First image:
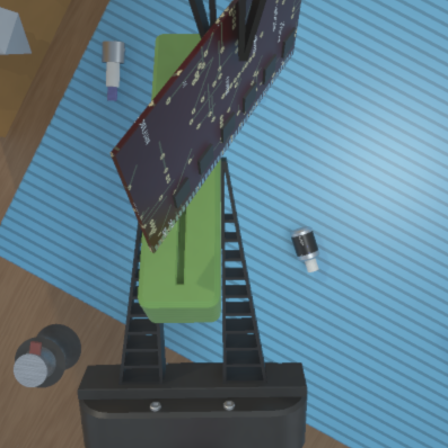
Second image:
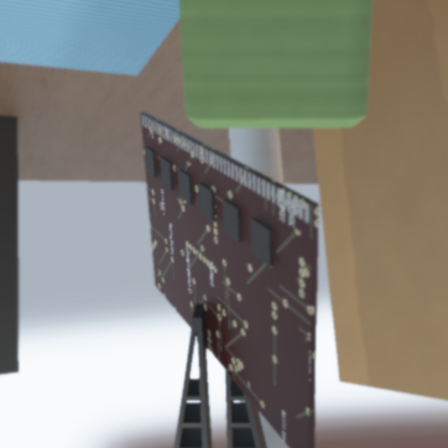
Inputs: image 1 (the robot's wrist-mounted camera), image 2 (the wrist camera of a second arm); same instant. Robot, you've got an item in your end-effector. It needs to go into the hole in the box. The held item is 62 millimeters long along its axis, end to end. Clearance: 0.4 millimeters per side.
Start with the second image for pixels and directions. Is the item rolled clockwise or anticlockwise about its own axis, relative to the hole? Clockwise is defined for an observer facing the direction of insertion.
clockwise

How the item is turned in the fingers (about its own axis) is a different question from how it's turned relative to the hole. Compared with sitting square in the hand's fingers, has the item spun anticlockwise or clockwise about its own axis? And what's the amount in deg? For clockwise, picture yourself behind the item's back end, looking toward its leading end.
clockwise, 31°

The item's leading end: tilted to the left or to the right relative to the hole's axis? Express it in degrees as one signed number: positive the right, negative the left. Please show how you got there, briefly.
Leading end at [205, 145]
50 mm back along its center line: [214, 319]
If it were straight, that would be at [213, 319]
The difference has a component of 0.6 px to the right
At about 3.62 px/mm, that's 0.6 / 3.62 = 0.2 mm
Its back end leans asin(0.2 / 50) = 0° that way
So: 0

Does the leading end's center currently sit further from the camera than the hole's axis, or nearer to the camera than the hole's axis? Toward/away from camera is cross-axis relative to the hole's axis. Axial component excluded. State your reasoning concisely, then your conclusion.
The second image: leading end at [205, 145], hole at [274, 75]
The first image: leading end at [228, 143], hole at [184, 163]
Let g be the gap along the axis, d the offset away from the second image's camera, and s the offset to the right in the second image
s ≈ -17.3 mm
In the second image it looks 17.1 mm out along the axis: 0.99 g - 0.15 d - 0.01 s = 17.1
In the first image it looks 4.4 mm out along the axis: 0.5 g + 0.84 d + 0.2 s = 4.4
Solving: g = 17.0 mm, d = -0.8 mm
So: nearer

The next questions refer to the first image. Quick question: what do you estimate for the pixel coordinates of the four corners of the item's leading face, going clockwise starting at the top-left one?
[286, 57], [290, 58], [158, 247], [154, 245]

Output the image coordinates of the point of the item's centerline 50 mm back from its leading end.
[227, 45]

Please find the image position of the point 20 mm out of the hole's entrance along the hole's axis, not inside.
[179, 135]

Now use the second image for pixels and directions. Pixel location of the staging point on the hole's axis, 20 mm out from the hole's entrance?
[274, 154]

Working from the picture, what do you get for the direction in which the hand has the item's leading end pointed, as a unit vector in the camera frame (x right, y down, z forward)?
[-0.01, -0.95, -0.33]

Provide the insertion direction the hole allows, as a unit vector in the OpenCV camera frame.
[-0.01, -0.95, -0.33]

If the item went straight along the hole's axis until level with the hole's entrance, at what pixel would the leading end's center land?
[202, 76]

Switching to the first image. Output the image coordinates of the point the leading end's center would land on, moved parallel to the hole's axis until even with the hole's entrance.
[228, 167]
